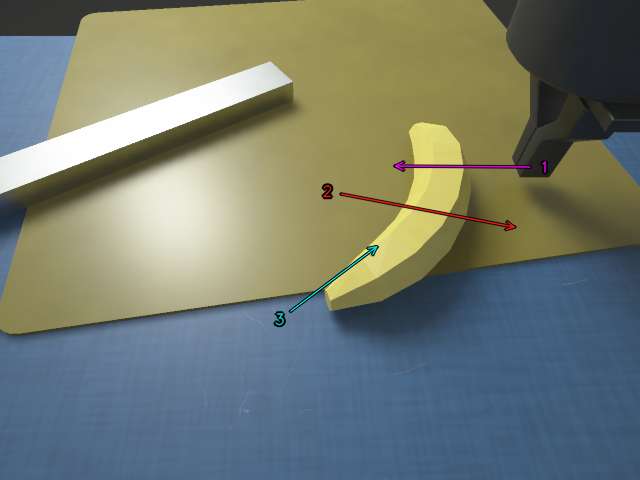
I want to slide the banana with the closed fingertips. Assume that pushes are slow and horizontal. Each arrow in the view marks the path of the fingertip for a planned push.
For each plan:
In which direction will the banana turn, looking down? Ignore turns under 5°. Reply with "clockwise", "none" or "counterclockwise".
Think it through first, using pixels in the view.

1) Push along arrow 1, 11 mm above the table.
Center of mass: [422, 206]
Path: [530, 166] to [395, 166]
Looking along the push, its line passes 29 mm right of the center of mass.
Pushing on the right turns it counterclockwise.
Answer: counterclockwise
